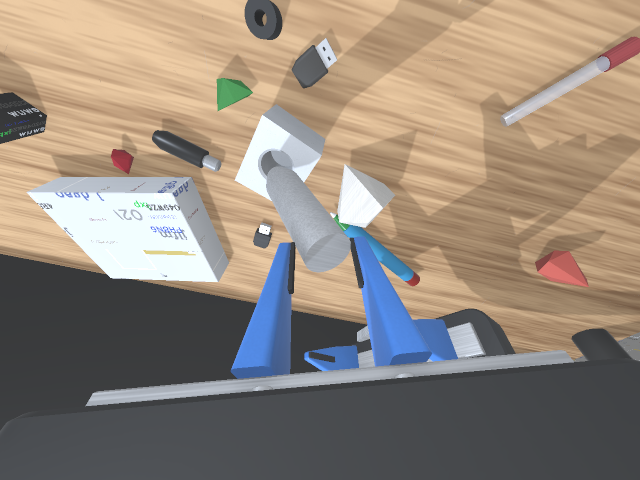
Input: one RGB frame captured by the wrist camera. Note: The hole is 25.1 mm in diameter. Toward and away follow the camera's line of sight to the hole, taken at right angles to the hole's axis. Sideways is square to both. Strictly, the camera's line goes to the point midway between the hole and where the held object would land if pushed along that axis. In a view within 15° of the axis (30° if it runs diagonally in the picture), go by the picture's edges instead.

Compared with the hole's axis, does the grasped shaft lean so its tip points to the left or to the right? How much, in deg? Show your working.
Tip at [277, 176]
50 mm back along its center line: [301, 212]
If it were straight, that would be at [257, 214]
The difference has a component of 37.2 px to the right
At about 1.77 px/mm, that's 37.2 / 1.77 = 21.0 mm
Its tail end leans asin(21.0 / 50) = 25° that way, so its tip points to the left
Answer: 25° left
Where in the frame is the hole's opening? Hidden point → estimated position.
[276, 167]
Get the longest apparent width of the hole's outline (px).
34
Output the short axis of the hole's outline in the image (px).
29
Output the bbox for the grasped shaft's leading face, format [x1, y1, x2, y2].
[267, 166, 287, 186]
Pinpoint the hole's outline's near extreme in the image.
[283, 154]
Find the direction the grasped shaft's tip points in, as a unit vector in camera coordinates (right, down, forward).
[-0.42, -0.61, 0.67]
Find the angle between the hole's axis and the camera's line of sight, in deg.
27
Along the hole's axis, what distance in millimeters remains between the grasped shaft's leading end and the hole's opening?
12.6 mm
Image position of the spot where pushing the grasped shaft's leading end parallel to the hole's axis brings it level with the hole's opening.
[281, 169]
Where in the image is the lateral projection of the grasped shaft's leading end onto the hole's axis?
[272, 174]
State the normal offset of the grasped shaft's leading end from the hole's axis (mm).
4.3
